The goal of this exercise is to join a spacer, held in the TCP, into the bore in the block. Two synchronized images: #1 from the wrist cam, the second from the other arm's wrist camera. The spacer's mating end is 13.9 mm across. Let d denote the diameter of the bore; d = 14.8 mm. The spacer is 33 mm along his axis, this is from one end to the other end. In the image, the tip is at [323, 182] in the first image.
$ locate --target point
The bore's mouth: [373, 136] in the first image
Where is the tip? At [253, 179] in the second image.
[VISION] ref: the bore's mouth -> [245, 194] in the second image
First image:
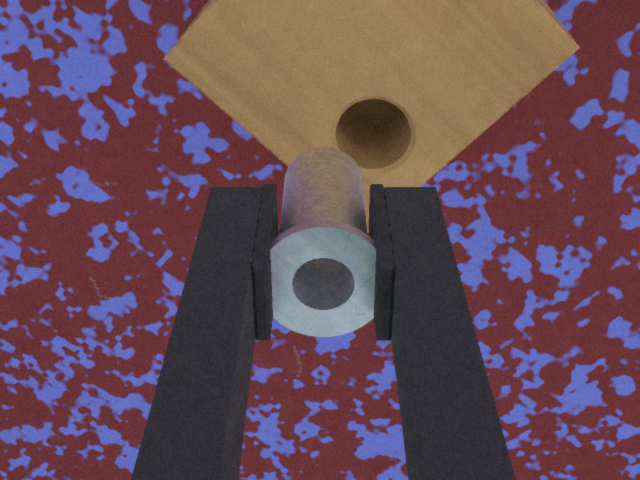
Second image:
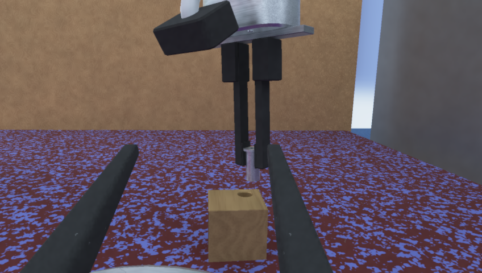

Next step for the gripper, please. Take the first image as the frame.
Swing the spacer's tail end 3 degrees to the left, pivoting on its tip. Shift the spacer 8.6 mm to the right and 2.3 mm nearer to the camera. Then guide it straight in.
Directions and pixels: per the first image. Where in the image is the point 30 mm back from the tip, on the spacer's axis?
[323, 273]
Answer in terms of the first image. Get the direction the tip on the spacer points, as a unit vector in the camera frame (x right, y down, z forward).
[0.00, -0.50, 0.86]
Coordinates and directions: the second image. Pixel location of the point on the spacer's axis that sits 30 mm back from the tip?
[252, 150]
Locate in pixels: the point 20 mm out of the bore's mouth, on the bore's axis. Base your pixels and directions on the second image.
[245, 175]
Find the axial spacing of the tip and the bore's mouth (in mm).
17.3 mm
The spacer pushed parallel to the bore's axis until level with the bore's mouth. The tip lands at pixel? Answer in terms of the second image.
[252, 195]
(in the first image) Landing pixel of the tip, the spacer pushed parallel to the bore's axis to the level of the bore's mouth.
[328, 144]
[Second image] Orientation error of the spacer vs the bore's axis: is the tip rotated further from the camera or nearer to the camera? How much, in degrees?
nearer, 2 degrees
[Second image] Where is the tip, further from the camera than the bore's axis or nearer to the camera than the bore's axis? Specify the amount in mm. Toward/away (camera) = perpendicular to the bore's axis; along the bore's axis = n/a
nearer, 4.0 mm
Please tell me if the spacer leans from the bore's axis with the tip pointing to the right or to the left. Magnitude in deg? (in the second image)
right, 3 degrees
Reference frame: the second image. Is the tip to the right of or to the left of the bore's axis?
right
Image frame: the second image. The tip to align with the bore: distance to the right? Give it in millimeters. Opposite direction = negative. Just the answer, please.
-7.9
